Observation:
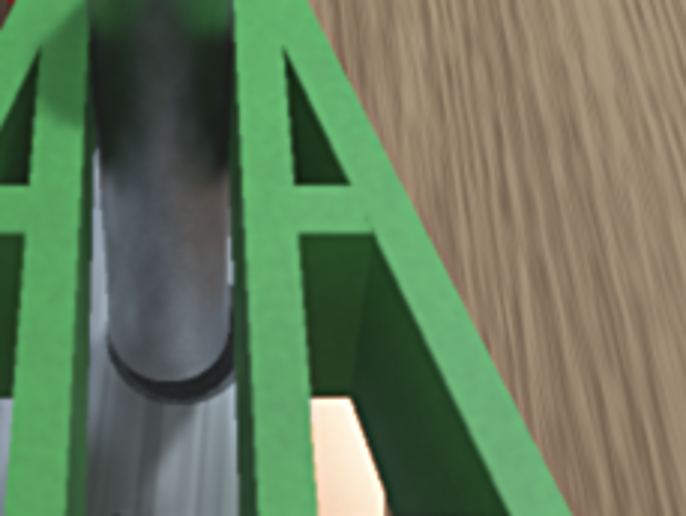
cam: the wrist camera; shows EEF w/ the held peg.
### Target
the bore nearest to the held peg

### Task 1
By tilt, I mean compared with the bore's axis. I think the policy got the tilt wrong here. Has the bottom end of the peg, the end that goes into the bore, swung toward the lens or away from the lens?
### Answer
toward
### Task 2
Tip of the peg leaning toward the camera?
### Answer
Yes
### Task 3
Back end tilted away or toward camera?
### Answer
away
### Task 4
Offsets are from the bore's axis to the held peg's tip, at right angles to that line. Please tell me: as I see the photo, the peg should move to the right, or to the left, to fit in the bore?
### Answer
To the right
